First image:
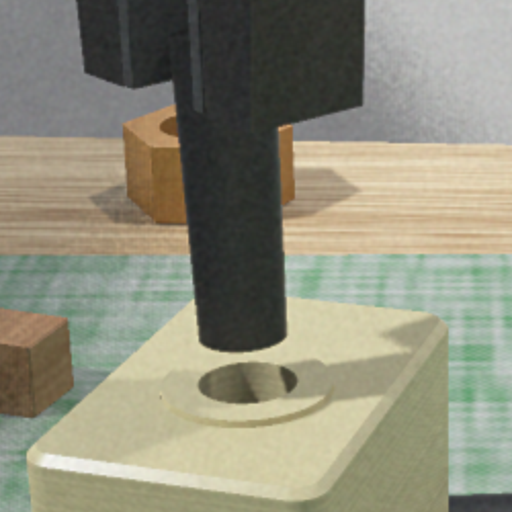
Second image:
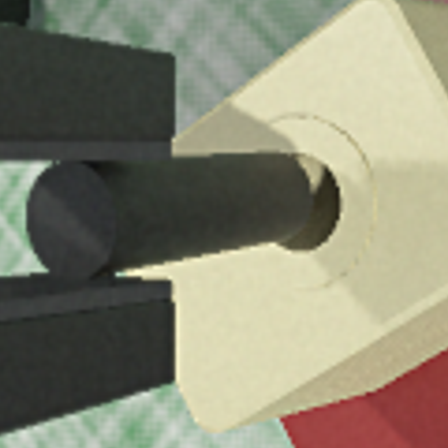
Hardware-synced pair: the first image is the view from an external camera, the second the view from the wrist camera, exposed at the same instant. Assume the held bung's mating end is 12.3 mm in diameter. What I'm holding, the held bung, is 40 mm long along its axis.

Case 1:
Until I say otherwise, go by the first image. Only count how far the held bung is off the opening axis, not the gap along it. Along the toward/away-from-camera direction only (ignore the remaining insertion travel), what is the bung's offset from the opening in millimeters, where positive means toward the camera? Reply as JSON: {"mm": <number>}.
{"mm": 2}

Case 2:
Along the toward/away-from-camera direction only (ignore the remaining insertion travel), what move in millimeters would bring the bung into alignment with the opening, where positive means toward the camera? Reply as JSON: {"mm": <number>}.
{"mm": -2}

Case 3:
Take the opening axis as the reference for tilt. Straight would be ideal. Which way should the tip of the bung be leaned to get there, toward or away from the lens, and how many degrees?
Away from the lens, 1.7°
